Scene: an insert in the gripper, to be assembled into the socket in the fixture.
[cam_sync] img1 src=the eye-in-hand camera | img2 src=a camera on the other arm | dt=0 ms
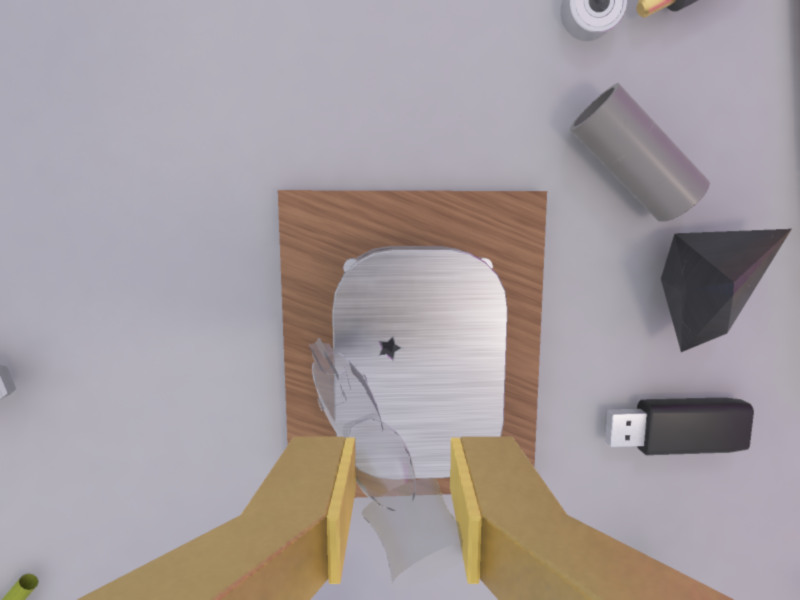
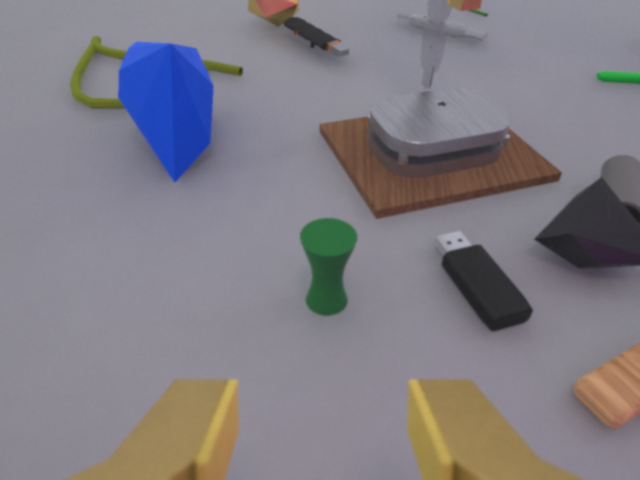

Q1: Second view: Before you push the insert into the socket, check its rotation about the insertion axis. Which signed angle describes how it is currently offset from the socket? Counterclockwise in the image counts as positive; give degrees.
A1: +14°
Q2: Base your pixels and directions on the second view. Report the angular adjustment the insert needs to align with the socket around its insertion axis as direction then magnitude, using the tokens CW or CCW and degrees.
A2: CW 14
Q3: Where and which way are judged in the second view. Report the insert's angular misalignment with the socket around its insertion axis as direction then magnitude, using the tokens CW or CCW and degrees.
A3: CCW 14
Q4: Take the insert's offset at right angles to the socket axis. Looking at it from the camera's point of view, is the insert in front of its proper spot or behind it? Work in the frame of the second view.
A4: behind
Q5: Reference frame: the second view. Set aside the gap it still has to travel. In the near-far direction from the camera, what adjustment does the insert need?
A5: Move it nearer the camera.
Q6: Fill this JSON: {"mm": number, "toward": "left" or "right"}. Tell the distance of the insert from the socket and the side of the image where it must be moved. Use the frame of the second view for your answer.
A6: {"mm": 9.7, "toward": "right"}
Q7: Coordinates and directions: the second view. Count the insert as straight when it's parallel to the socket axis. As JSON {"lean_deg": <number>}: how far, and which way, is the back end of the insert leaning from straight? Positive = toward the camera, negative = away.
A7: {"lean_deg": 20}
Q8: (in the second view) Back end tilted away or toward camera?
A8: toward
